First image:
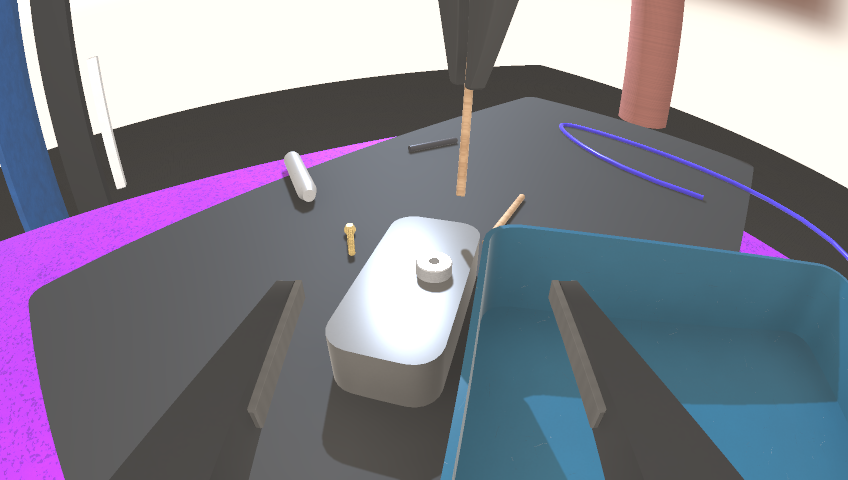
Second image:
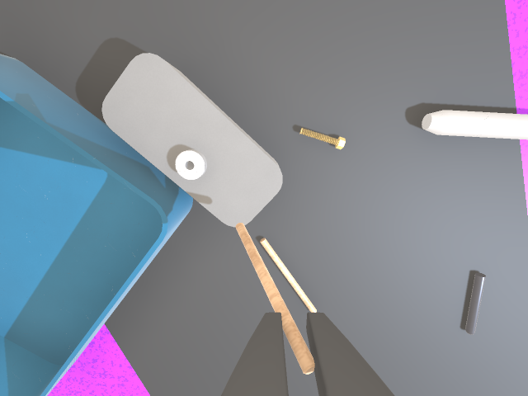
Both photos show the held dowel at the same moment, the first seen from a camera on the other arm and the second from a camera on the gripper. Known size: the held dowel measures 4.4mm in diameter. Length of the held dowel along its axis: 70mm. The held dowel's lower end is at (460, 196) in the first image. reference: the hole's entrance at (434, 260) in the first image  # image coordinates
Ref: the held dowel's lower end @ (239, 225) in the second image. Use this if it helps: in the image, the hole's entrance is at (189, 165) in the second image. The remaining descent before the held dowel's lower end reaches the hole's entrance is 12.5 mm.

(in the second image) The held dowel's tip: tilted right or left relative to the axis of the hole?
Left
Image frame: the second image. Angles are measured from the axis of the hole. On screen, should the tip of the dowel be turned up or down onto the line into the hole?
down
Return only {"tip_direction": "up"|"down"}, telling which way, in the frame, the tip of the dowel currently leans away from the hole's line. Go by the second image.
{"tip_direction": "up"}
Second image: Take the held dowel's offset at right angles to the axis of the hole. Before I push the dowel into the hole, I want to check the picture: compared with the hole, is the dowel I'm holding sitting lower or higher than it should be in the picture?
lower
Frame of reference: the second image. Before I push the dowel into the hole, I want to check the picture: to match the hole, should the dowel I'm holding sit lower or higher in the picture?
higher
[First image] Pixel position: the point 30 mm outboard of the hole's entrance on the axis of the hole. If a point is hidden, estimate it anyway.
(435, 197)
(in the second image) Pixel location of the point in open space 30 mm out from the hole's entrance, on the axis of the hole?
(168, 175)
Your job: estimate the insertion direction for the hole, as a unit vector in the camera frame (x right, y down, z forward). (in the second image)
[0.00, -0.26, 0.97]
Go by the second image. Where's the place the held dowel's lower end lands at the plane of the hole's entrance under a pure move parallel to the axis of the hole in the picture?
(241, 217)
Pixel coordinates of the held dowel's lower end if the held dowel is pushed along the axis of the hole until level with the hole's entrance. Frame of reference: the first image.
(459, 218)
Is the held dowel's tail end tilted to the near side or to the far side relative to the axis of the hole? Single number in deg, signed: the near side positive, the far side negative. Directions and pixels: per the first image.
-27
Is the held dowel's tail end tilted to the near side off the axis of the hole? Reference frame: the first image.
No
